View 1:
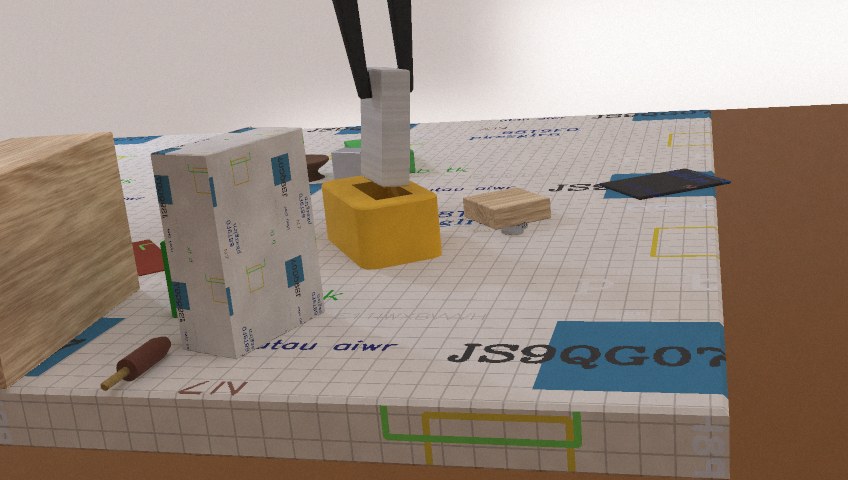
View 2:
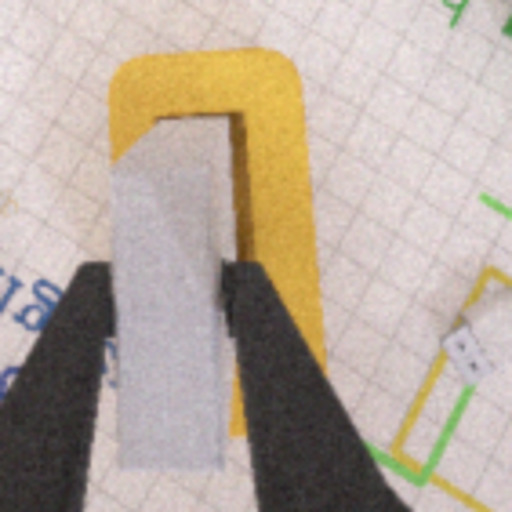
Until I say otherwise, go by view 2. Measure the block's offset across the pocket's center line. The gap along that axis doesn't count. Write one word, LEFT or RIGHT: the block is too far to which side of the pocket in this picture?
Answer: LEFT
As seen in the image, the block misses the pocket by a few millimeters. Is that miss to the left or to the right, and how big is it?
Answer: To the left, 2.1 mm
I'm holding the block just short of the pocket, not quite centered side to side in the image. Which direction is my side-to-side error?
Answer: Leftward.
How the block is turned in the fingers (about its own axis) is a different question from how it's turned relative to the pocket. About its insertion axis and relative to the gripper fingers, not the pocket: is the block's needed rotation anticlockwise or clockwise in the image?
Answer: clockwise
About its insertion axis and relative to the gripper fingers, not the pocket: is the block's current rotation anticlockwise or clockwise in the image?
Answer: anticlockwise
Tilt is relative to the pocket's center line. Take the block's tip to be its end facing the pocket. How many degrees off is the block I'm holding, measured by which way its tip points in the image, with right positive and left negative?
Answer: 6°
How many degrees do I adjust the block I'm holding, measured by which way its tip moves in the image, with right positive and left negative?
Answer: -6°
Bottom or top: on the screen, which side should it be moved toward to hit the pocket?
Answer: bottom
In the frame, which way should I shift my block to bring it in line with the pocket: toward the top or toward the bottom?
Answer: bottom
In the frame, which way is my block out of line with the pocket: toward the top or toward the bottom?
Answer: top
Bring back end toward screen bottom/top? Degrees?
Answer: Toward screen top, 2°
